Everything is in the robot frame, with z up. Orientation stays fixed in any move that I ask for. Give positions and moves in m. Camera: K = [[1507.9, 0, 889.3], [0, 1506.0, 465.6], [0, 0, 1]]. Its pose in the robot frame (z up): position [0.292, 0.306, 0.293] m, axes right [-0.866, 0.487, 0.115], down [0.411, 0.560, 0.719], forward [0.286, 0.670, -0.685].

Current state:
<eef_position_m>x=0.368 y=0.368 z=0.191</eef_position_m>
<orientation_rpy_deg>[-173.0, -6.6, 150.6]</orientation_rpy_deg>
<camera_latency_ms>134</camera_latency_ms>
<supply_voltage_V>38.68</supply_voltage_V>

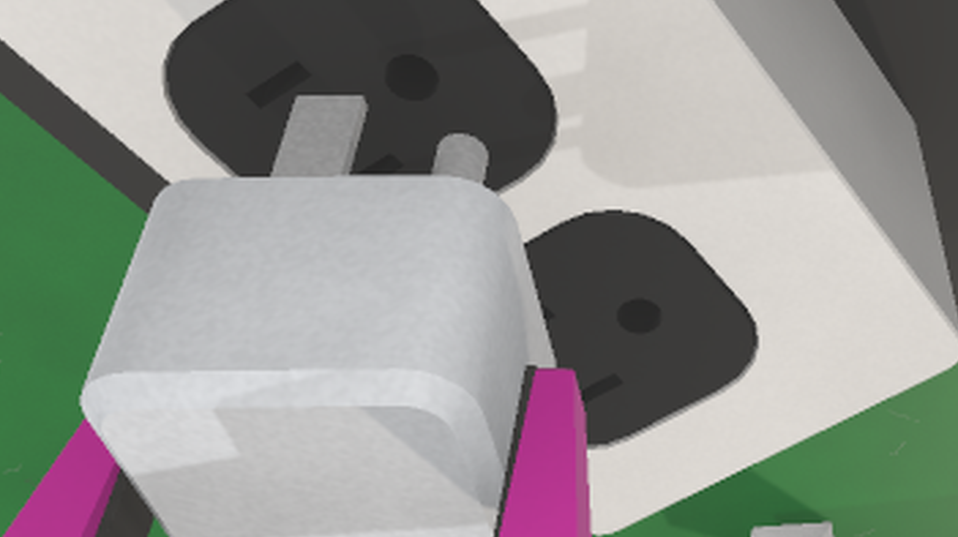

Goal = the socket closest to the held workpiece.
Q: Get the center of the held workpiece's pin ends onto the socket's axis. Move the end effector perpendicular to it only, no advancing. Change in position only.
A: x=0.002 y=-0.004 z=0.000
